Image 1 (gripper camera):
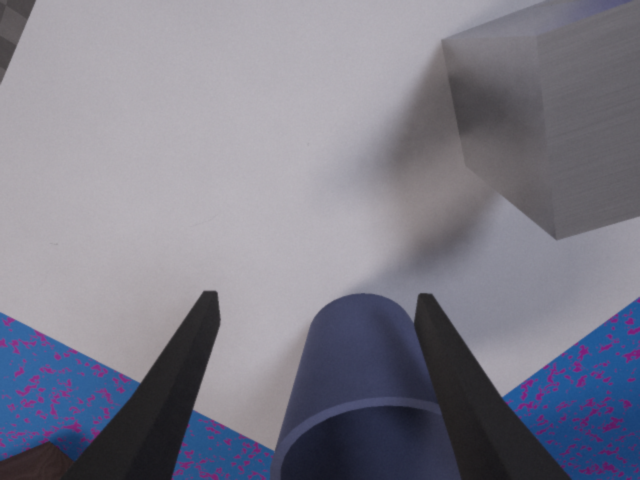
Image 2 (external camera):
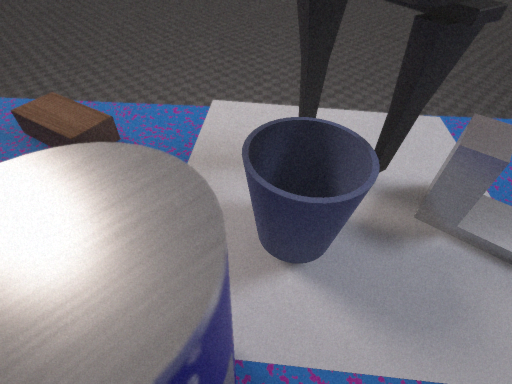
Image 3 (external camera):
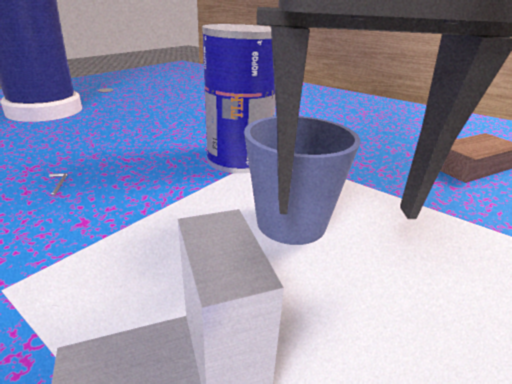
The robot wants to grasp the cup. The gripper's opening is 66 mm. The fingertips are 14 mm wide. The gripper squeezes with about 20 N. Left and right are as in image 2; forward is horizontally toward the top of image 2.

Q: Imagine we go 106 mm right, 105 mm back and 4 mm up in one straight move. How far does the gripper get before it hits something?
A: All the way
